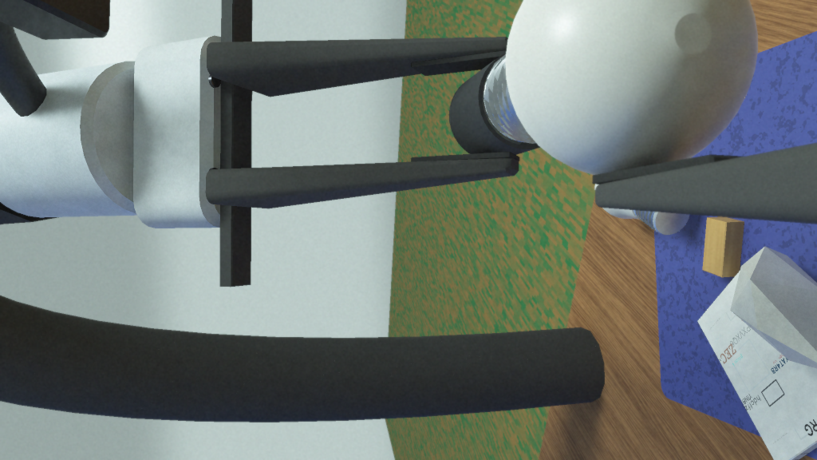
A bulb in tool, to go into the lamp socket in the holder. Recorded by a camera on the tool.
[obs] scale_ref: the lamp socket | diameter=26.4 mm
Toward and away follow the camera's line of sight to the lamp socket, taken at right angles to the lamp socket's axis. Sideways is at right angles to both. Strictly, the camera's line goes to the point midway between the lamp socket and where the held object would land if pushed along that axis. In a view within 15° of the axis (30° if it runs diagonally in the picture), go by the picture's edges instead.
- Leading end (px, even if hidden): (527, 96)
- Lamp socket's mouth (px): (525, 99)
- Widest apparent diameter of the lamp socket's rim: 92 px
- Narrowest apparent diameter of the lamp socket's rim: 84 px
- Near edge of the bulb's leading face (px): (489, 115)
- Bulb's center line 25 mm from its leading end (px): (563, 83)
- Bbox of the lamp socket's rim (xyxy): [482, 54, 566, 145]
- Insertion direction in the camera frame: [-0.23, 0.01, 0.97]
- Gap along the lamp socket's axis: 9.4 mm
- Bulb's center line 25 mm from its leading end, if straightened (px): (571, 74)
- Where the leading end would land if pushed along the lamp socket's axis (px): (513, 103)
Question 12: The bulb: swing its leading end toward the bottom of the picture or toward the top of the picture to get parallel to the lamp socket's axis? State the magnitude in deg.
2 degrees down
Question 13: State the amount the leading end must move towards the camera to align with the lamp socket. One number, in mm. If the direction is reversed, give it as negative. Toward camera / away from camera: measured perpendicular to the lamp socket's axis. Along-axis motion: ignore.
-3.8
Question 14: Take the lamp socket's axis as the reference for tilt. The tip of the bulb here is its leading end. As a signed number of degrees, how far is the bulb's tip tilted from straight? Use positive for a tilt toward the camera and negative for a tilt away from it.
-6°
